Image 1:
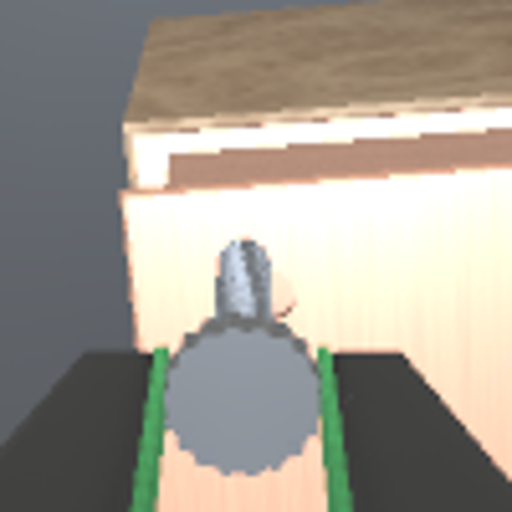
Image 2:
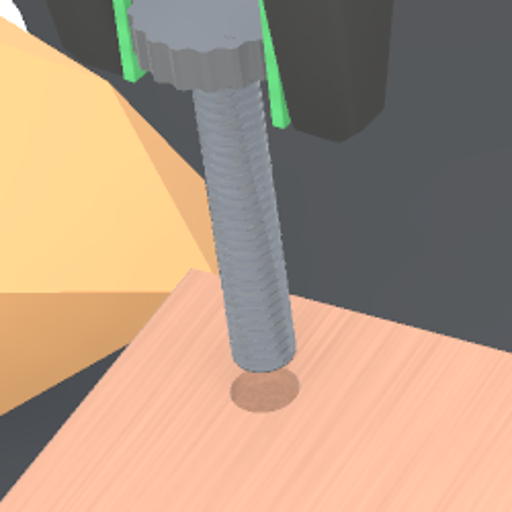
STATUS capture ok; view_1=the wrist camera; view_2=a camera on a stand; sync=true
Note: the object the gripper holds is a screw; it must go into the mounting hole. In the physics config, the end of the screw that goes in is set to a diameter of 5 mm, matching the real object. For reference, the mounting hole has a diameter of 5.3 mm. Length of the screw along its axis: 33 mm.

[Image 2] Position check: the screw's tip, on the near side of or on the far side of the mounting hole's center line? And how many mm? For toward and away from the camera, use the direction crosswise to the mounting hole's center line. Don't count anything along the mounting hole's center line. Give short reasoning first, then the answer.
Image 2: tip at (264, 353), mounting hole at (264, 389)
Image 1: tip at (243, 263), mounting hole at (266, 296)
Let g be the gap along the axis, d the offset away from image 2's camera, and s the offset to the right in image 2
s ≈ 0.3 mm
In image 2 it looks 2.7 mm out along the axis: 0.75 g + 0.67 d = 2.7
In image 1 it looks -3.1 mm out along the axis: 0.33 g - 0.76 d - 0.56 s = -3.1
Solving: g = 0.1 mm, d = 3.9 mm
=> 3.9 mm to the far side
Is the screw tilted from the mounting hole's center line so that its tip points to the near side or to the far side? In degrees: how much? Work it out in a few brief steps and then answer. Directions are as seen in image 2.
If it were straight, the screw would be seen about 49° from end-on
It's seen about 49° from end-on
Its rear end leans 49 - 49 = 0°
=> 0°
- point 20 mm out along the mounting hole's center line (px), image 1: (269, 378)
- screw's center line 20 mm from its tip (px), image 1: (243, 341)
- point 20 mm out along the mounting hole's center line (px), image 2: (234, 180)
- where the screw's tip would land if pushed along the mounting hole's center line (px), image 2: (264, 354)
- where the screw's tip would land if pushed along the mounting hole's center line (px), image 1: (243, 262)
